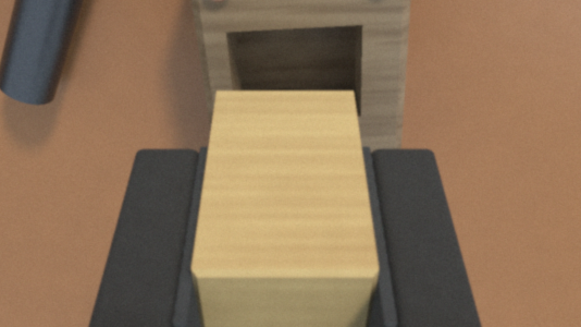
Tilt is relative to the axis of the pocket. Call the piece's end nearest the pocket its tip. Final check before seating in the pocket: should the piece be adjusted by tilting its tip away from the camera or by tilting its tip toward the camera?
It should be adjusted by tilting its tip 8° away from the camera.
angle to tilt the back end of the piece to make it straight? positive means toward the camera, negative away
+8°
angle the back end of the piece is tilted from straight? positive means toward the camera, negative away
-8°
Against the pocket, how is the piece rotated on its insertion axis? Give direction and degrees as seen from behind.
Clockwise 3°
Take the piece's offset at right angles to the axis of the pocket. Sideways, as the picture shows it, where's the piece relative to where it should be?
Too far left
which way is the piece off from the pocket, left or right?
left
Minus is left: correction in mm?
2 mm
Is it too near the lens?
No
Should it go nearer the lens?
Yes
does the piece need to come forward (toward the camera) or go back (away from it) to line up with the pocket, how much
forward, 6 mm
